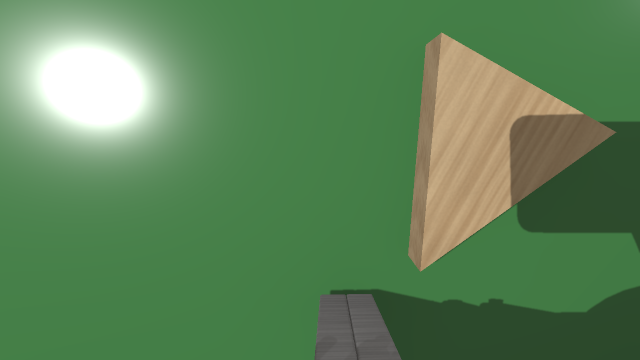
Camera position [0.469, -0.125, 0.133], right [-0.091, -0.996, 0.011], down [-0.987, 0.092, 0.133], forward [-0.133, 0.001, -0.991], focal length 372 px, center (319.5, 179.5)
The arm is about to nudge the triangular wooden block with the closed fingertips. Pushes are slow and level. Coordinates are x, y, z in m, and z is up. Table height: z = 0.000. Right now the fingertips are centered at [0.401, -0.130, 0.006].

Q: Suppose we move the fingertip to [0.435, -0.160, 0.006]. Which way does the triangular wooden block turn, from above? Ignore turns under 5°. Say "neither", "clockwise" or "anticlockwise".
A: anticlockwise
